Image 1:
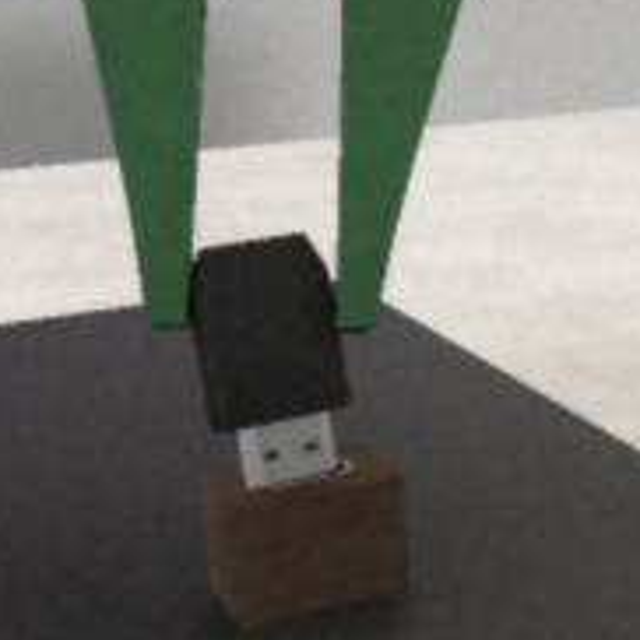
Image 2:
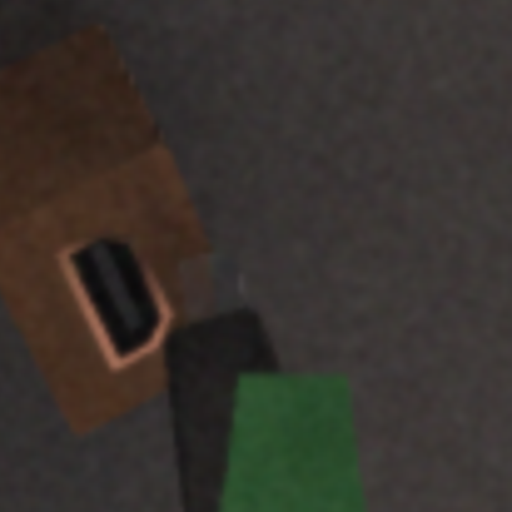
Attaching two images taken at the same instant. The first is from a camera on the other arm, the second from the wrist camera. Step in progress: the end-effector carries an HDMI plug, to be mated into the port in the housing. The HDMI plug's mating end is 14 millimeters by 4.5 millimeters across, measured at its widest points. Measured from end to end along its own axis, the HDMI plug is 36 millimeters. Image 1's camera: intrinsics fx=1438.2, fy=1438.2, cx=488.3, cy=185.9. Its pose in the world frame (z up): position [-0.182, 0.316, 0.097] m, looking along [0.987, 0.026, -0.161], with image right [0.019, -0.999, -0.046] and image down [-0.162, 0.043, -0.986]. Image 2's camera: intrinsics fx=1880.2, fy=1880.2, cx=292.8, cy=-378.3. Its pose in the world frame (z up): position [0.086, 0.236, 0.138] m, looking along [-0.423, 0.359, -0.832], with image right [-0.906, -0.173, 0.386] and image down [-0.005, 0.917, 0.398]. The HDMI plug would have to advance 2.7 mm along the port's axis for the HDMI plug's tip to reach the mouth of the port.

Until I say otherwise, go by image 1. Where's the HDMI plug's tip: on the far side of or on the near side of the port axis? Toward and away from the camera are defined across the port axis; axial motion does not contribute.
Near side
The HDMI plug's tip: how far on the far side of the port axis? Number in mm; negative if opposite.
-9
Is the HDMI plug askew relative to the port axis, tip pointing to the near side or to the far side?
Near side
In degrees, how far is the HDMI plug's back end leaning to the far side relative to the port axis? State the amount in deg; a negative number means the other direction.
13
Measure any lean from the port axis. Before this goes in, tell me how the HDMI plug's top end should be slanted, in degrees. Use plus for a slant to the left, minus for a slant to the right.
-6°
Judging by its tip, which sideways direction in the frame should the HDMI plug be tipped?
Left
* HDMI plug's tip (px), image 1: (292, 479)
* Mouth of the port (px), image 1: (301, 475)
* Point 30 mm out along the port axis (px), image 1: (288, 286)
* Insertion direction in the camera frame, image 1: [0.05, 0.99, 0.16]
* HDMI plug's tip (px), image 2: (224, 300)
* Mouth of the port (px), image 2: (120, 294)
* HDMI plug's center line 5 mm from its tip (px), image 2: (232, 347)
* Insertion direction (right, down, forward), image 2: [-0.39, -0.40, 0.83]
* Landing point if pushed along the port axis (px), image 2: (213, 279)
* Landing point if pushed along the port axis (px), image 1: (293, 496)
